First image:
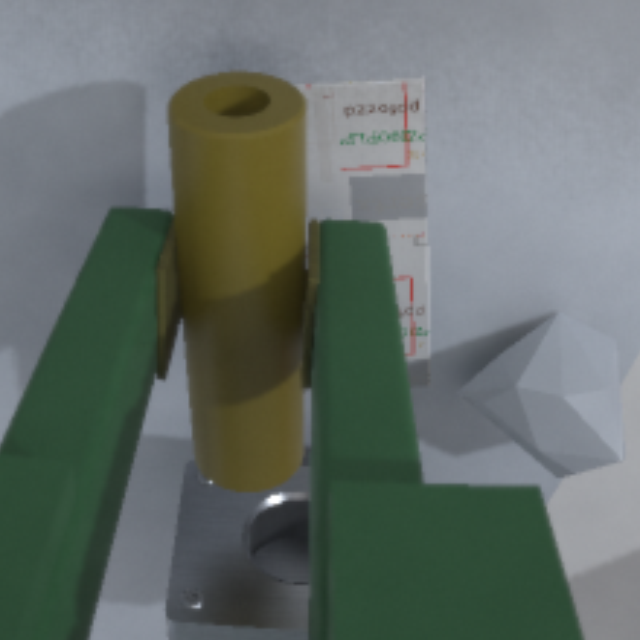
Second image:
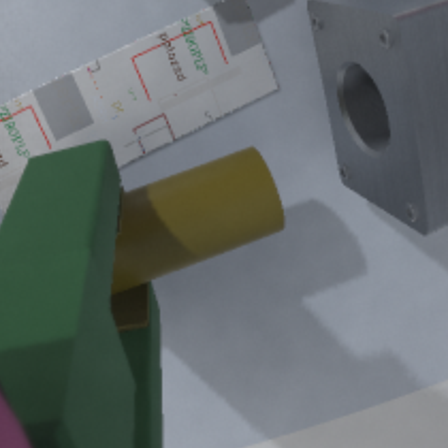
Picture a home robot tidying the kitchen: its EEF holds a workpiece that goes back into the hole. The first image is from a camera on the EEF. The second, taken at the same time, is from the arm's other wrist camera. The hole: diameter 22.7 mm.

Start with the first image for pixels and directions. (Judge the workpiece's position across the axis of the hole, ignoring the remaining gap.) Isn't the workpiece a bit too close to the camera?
No

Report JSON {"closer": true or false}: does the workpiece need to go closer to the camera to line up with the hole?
{"closer": true}

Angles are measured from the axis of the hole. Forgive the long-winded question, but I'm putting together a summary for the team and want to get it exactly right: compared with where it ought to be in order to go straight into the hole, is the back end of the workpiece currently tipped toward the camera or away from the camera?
Away

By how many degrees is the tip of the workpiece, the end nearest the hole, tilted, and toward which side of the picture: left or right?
2.5° to the right

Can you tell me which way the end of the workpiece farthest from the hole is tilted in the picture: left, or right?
Left

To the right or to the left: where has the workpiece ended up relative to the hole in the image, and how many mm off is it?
To the left, 11.4 mm

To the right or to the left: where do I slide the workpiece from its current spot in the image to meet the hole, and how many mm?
To the right, 11.4 mm
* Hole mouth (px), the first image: [299, 537]
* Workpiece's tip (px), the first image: [248, 451]
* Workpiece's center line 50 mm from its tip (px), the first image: [241, 254]
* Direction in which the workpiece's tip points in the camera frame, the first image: [-0.02, 0.88, 0.48]
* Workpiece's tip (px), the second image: [266, 188]
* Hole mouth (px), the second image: [362, 109]
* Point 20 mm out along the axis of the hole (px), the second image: [291, 135]
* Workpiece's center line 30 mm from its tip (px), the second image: [150, 231]
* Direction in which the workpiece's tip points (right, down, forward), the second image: [0.94, -0.33, 0.10]
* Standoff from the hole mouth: 2.87 cm
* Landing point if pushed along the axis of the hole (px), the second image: [366, 150]
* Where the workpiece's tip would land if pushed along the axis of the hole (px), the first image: [247, 529]
